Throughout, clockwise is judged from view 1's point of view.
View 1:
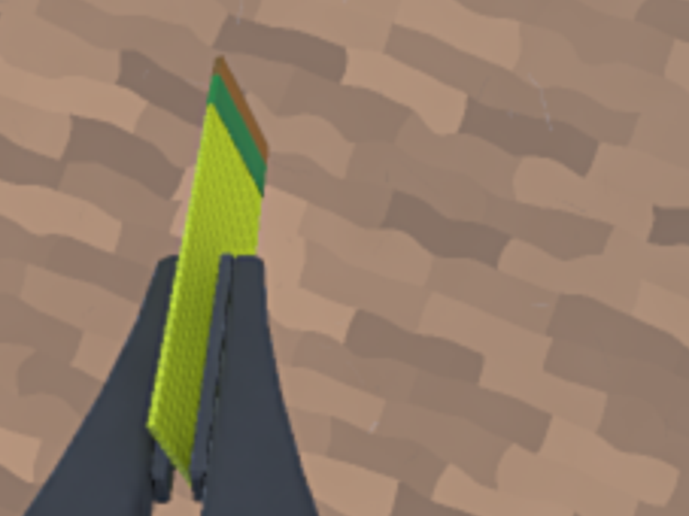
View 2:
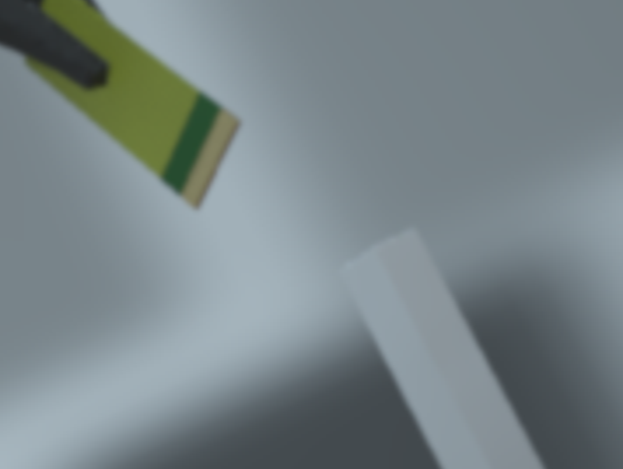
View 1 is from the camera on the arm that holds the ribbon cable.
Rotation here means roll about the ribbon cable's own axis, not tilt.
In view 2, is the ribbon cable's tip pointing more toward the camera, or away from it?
Toward
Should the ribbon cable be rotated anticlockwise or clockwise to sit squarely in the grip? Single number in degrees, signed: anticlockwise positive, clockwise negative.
-19
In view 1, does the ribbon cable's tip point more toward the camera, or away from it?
Away
